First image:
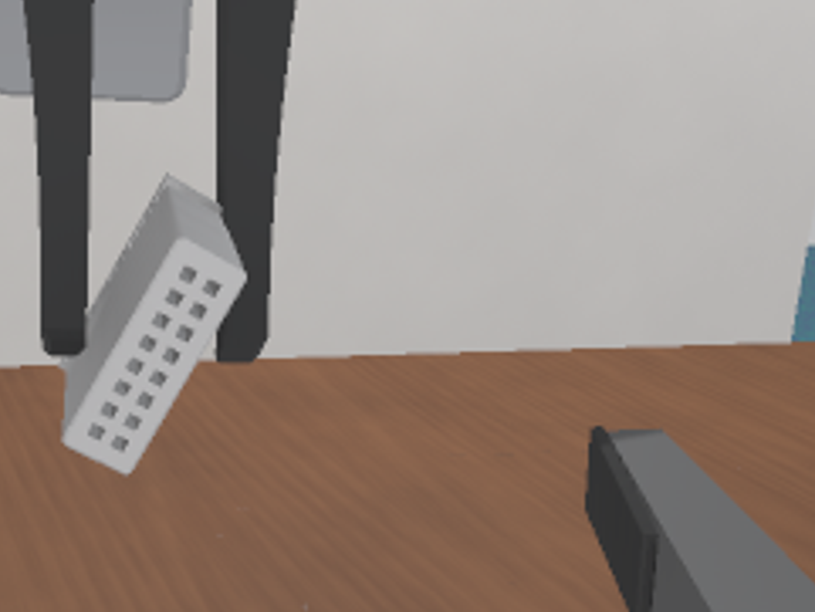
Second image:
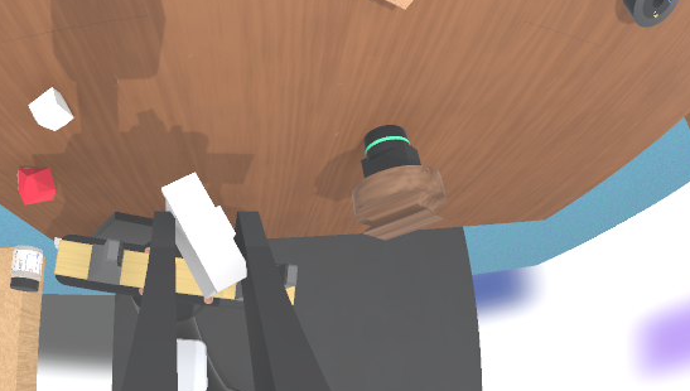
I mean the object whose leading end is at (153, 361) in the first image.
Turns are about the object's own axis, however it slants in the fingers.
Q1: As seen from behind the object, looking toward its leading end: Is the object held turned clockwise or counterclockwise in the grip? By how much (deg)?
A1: Counterclockwise, 27°
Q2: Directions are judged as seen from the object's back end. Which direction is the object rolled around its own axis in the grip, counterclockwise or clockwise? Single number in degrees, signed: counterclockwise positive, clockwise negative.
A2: 27
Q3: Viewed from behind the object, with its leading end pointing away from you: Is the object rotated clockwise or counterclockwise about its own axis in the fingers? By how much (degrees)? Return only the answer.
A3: Counterclockwise, 27°
